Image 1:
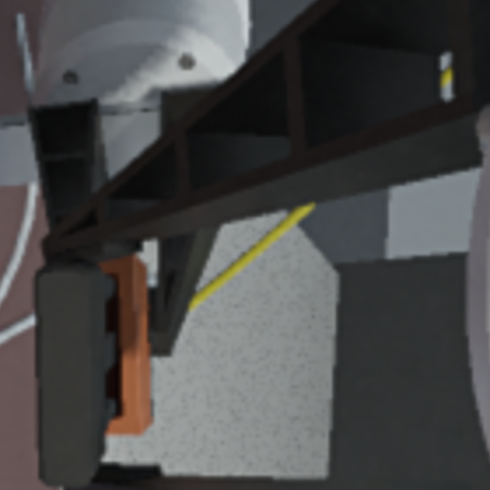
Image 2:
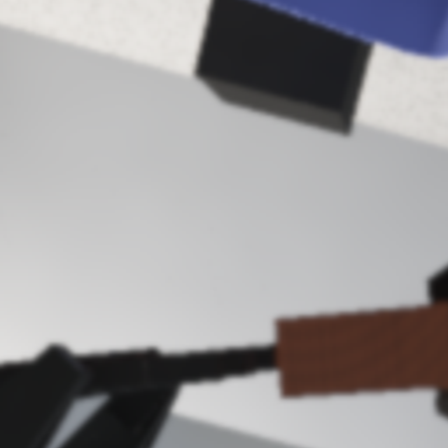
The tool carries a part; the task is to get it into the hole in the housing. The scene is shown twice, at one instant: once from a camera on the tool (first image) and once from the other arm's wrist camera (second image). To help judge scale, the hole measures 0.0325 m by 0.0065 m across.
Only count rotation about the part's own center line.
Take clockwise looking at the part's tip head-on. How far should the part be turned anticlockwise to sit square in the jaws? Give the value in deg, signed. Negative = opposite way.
-5
